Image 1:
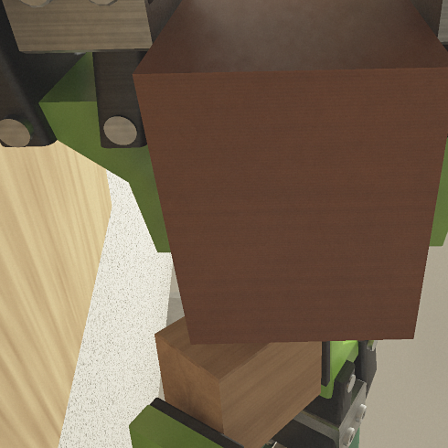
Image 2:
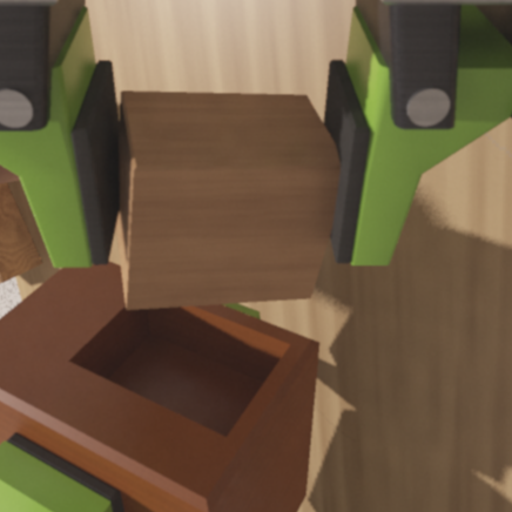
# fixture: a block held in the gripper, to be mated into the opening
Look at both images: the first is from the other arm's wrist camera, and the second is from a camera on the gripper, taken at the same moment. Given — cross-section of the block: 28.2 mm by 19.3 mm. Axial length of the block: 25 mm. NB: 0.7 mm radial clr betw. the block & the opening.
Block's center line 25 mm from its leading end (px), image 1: (247, 408)
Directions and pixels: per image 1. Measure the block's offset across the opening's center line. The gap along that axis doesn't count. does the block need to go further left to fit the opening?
no
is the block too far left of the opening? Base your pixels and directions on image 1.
yes
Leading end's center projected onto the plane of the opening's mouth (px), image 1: (235, 271)
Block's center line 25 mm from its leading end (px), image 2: (230, 127)
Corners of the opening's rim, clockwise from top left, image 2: (68, 361), (144, 287), (290, 344), (226, 437)
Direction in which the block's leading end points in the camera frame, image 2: [-0.14, 0.77, 0.63]
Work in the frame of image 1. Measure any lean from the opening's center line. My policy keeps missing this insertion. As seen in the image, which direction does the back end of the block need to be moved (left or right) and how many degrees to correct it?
Right, 2 degrees
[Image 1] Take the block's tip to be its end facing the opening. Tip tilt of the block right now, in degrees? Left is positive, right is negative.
-2°
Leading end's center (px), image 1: (241, 318)
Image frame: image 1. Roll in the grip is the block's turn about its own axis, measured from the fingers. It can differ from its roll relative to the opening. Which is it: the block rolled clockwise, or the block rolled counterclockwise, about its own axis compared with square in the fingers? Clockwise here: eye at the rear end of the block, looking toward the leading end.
Counterclockwise
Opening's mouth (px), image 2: (180, 352)
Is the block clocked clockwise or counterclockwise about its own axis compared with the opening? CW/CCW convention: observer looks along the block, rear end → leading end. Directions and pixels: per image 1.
Counterclockwise
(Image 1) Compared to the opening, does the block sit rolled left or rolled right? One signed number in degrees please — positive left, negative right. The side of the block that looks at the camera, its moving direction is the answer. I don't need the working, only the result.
+42
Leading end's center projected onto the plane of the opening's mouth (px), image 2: (212, 320)
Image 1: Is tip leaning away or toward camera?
away
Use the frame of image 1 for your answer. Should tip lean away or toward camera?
toward
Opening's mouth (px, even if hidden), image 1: (282, 268)
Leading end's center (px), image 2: (209, 261)
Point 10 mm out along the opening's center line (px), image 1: (284, 305)
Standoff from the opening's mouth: 13.0 mm
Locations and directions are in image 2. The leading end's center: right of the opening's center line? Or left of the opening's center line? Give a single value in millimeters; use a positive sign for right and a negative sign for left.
+5.6
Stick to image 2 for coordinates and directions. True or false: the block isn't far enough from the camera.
False
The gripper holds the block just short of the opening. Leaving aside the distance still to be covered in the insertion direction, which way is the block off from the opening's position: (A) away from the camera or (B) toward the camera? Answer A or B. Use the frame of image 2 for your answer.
A
